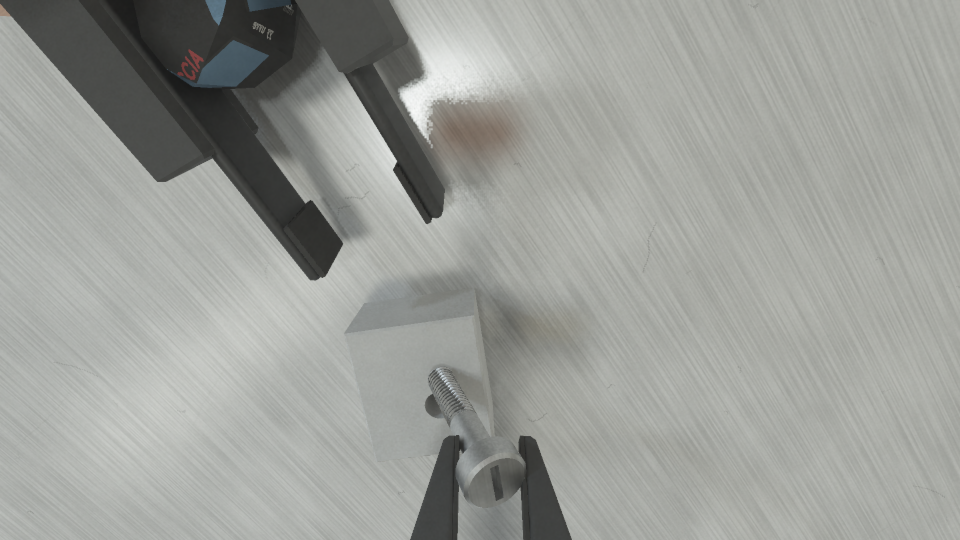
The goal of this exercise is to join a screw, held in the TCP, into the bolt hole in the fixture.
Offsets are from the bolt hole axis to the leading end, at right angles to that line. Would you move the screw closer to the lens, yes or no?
No
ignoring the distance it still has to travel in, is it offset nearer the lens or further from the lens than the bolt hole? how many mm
nearer the lens, 10.5 mm
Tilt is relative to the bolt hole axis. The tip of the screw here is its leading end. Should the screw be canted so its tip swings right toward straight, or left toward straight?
Right
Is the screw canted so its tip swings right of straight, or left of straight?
Left
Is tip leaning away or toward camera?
toward
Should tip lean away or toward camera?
away
